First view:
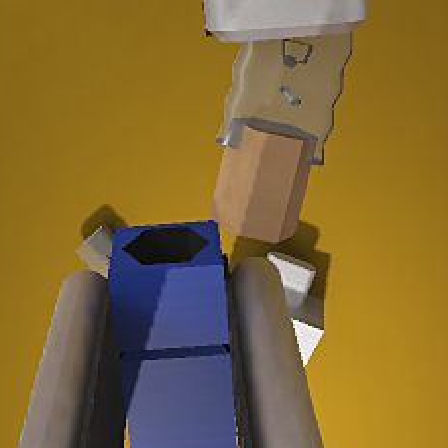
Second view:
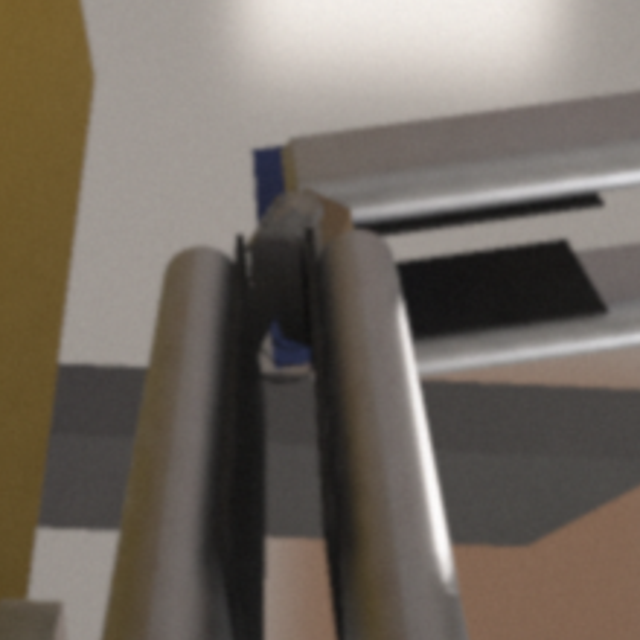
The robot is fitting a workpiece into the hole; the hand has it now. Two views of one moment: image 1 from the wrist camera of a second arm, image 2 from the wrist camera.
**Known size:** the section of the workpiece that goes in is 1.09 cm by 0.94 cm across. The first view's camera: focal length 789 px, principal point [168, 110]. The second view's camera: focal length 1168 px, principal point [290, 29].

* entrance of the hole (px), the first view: [166, 245]
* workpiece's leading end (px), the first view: [251, 226]
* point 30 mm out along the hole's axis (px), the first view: [142, 8]
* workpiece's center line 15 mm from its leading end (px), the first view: [279, 110]
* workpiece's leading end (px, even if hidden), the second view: [311, 235]
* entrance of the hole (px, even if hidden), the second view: [319, 311]
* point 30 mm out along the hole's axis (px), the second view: [346, 490]
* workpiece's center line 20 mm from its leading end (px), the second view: [291, 280]
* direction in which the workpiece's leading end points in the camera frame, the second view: [0.11, -0.03, 0.99]
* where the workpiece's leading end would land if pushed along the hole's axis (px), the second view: [310, 228]
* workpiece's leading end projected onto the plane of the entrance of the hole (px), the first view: [252, 239]
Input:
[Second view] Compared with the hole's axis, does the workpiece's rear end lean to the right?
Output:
no
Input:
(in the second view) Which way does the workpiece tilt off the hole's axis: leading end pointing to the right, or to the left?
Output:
right
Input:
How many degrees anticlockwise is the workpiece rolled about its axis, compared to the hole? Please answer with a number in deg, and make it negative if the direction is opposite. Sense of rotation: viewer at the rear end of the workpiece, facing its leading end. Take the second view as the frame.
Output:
-1
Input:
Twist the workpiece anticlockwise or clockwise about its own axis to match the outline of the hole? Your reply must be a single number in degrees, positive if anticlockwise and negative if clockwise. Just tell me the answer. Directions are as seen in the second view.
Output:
1
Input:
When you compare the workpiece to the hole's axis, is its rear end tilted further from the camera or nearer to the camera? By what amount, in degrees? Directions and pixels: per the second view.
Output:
17 deg nearer
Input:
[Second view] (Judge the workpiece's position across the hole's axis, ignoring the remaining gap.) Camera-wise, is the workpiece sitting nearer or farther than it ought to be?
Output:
nearer
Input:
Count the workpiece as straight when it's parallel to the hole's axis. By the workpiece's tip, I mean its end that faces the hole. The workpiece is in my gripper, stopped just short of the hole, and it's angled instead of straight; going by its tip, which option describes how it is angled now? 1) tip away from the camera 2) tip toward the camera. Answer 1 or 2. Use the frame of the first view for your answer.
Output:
2
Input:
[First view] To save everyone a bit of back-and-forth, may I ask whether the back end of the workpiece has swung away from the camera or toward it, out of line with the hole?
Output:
Away
